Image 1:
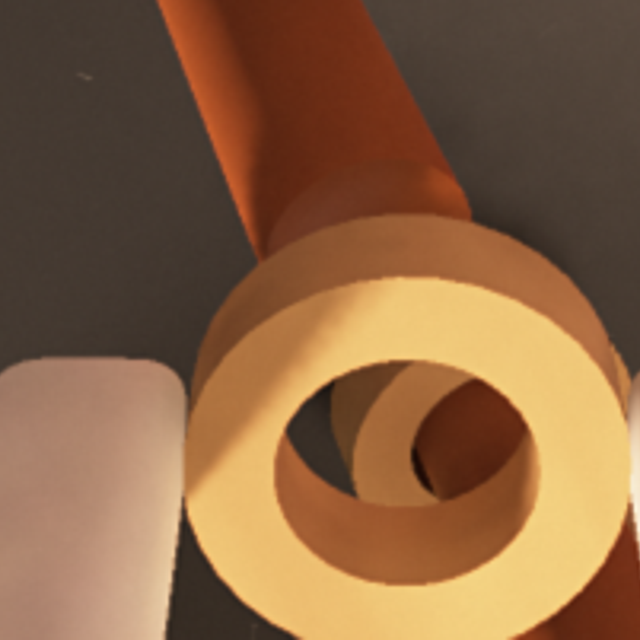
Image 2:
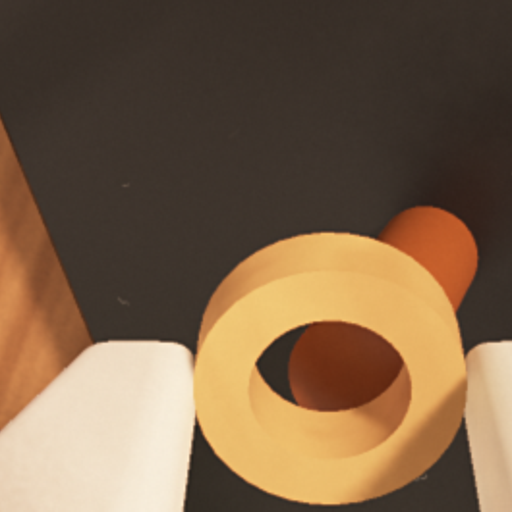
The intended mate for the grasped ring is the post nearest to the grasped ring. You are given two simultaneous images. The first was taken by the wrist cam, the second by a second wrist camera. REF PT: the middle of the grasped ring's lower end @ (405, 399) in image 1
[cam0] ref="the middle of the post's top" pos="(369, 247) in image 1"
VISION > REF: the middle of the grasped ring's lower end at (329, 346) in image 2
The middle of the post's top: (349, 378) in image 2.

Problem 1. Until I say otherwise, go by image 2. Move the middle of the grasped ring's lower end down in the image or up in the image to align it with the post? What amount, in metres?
down, 0.004 m
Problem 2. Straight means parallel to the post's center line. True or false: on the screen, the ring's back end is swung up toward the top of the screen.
False
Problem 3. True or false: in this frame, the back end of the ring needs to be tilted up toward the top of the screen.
True
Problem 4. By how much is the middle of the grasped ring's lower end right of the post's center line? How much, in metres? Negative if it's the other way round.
0.000
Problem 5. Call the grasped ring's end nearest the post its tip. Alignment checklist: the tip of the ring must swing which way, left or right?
right
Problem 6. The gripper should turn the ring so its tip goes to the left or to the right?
So the tip goes to the right.
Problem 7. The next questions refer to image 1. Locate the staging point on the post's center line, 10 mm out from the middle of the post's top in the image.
(441, 405)
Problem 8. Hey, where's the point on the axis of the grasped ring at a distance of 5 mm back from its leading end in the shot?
(407, 470)
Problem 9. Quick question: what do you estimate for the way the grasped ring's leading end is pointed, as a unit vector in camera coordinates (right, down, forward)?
[0.00, -0.34, 0.94]
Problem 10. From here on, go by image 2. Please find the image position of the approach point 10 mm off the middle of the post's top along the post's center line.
(309, 440)
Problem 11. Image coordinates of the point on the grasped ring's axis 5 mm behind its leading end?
(330, 388)
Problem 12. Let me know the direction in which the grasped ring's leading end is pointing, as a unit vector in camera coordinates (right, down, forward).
[0.00, -0.34, 0.94]
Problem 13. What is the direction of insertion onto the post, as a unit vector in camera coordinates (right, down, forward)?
[0.28, -0.18, 0.94]
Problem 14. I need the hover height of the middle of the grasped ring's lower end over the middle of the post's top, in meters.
0.005 m
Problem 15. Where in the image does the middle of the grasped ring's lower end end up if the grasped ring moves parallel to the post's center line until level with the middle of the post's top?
(347, 321)
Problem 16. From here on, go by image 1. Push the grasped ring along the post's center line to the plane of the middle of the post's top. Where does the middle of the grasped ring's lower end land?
(373, 326)
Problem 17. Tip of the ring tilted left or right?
Right
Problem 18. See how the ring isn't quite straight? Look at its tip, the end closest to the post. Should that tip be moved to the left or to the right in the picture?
Left
